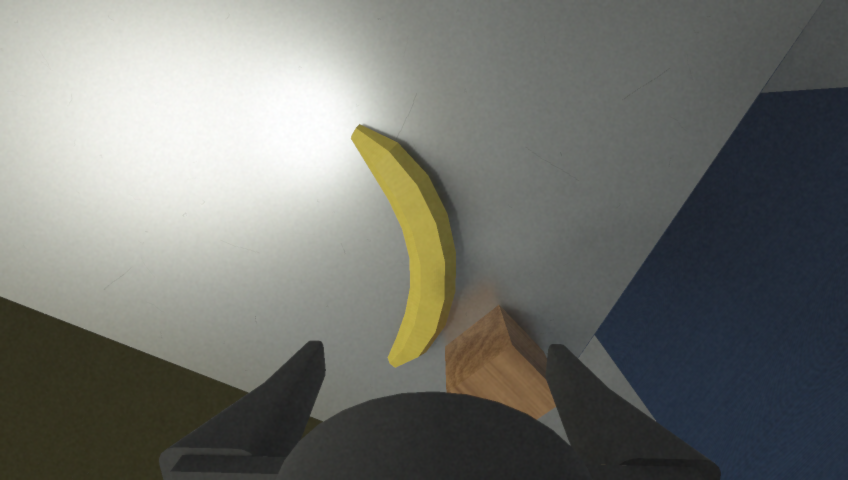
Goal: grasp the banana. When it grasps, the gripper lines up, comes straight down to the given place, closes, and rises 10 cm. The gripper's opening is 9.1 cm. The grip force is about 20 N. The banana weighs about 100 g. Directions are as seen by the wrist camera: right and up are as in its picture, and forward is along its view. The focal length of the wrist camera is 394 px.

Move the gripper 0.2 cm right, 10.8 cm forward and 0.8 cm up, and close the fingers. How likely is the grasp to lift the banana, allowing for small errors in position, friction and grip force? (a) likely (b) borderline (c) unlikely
c
